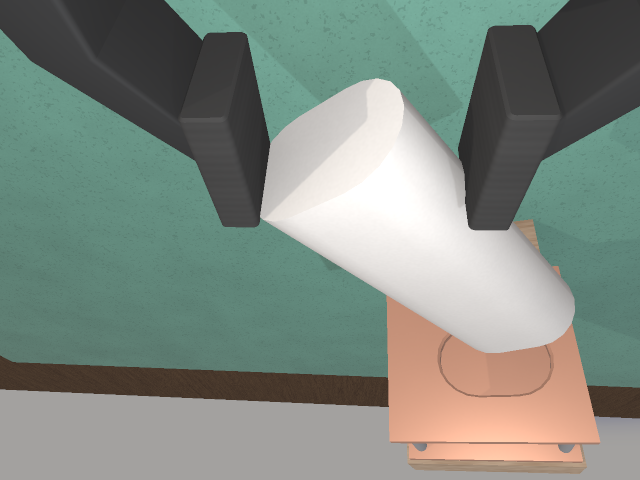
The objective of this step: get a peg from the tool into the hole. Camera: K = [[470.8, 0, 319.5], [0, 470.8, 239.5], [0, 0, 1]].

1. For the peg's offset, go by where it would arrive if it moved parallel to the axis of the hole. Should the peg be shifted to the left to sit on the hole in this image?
Yes
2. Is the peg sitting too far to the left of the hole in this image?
No
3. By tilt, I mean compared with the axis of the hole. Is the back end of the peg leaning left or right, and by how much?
Left, 21°
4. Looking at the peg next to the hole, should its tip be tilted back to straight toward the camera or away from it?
Its tip should be tilted back toward the camera.
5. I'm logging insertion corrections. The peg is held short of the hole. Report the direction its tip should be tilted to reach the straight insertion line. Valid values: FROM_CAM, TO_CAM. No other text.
TO_CAM
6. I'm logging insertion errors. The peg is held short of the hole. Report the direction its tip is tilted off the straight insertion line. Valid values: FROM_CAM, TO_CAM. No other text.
FROM_CAM
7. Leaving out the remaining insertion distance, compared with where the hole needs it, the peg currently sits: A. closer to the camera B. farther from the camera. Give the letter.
B
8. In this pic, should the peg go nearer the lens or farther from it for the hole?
Nearer
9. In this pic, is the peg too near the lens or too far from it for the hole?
Too far
